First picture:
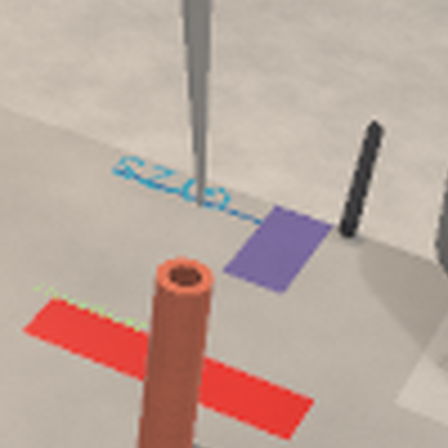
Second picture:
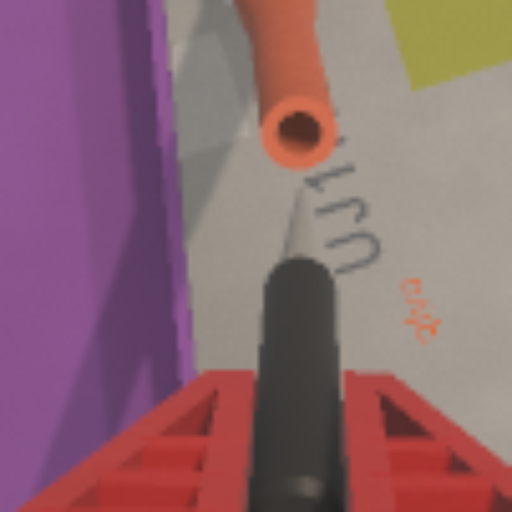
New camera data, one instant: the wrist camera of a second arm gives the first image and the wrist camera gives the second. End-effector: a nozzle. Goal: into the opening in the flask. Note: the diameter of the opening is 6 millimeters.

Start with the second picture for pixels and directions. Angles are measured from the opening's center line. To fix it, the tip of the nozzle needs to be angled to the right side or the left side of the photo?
It needs to be angled to the left side.
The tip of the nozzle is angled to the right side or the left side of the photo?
It is angled to the right side.
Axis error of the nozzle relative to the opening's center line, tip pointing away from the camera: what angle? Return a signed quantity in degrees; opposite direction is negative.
7
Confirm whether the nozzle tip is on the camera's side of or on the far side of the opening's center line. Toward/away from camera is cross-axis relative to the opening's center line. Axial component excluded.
Far side
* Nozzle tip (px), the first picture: [201, 205]
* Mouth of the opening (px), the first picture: [185, 276]
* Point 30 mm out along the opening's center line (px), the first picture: [202, 130]
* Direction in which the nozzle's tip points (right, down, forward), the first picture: [0.02, 0.93, 0.38]
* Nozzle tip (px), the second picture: [301, 190]
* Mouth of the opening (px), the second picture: [299, 133]
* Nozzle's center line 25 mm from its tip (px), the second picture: [300, 243]
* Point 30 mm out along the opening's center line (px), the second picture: [313, 212]
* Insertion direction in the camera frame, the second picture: [-0.08, -0.27, 0.96]
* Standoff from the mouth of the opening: 16 mm
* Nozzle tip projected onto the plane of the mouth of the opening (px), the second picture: [294, 149]
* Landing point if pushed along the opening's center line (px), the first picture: [191, 283]
